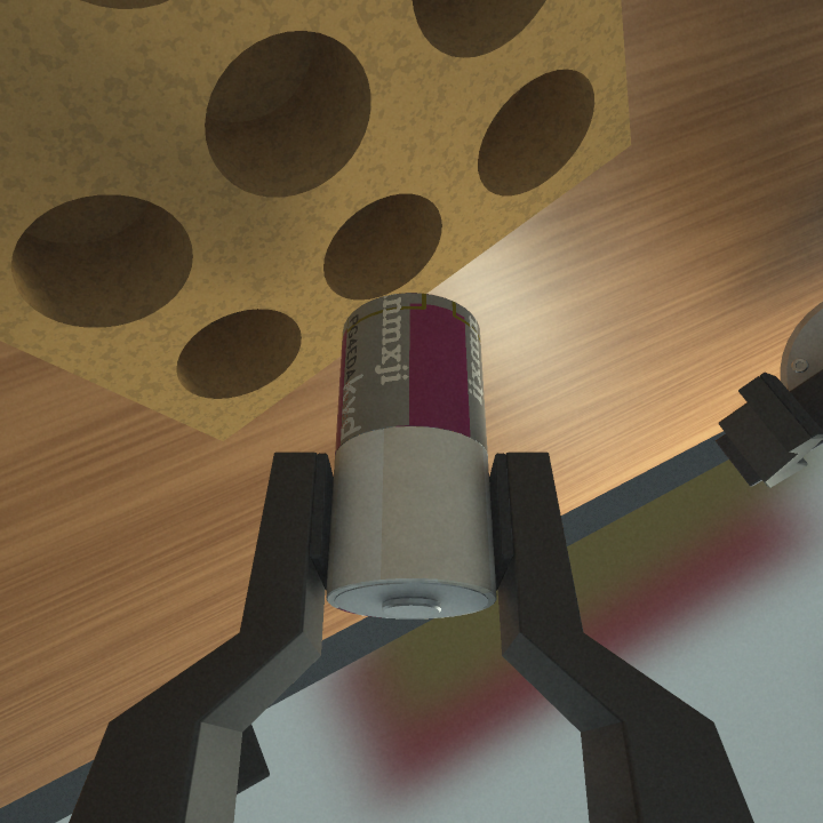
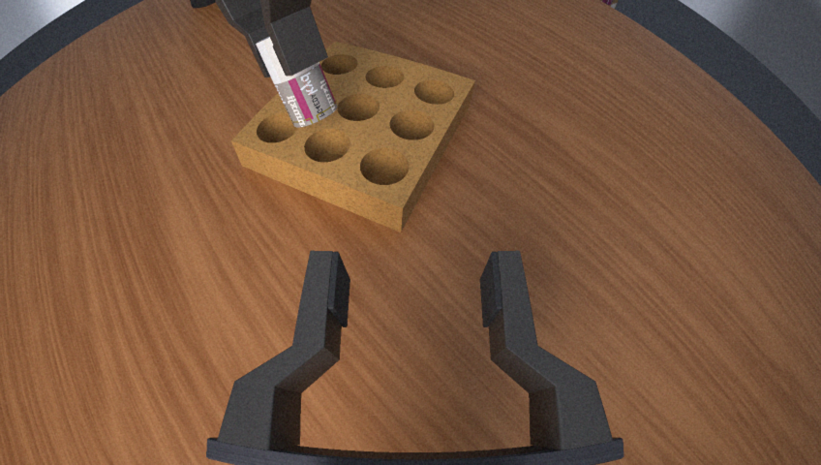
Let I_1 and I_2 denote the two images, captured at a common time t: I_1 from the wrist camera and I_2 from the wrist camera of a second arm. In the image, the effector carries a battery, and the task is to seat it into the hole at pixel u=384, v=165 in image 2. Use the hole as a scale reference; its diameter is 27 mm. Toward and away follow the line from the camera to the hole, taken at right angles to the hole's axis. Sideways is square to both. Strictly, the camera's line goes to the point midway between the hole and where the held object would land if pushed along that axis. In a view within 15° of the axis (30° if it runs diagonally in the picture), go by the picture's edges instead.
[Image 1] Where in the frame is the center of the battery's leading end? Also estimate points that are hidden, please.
(411, 335)
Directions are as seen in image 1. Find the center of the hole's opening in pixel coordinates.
(536, 137)
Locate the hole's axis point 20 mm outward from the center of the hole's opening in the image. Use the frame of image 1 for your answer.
(597, 199)
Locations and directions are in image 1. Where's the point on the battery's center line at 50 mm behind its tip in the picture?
(411, 603)
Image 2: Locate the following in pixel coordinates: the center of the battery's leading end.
(315, 115)
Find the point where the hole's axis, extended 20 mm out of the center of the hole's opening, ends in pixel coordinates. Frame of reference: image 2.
(384, 140)
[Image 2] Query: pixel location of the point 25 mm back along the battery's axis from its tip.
(297, 74)
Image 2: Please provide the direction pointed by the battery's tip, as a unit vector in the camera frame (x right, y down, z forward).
[0.28, 0.74, 0.61]
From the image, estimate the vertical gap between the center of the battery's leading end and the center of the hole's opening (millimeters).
20.5 mm
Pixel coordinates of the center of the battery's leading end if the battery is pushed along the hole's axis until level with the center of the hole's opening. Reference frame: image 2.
(320, 141)
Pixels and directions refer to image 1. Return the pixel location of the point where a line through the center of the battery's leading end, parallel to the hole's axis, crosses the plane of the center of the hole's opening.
(364, 264)
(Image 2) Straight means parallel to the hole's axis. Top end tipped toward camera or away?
away
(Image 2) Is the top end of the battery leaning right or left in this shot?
Left.
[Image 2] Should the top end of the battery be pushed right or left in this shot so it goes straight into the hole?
Right.
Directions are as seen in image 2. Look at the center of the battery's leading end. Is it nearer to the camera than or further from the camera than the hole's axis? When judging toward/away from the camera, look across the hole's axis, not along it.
Further
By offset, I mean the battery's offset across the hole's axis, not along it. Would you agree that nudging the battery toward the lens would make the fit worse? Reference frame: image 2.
No
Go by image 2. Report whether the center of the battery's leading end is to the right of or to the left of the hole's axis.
Left
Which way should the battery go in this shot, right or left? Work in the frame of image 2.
It should go right.
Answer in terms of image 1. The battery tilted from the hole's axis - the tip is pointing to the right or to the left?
Right
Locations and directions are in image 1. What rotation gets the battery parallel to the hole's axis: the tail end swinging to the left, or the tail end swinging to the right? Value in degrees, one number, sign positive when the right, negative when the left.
25
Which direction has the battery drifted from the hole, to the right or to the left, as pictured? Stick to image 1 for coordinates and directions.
It has drifted to the left.
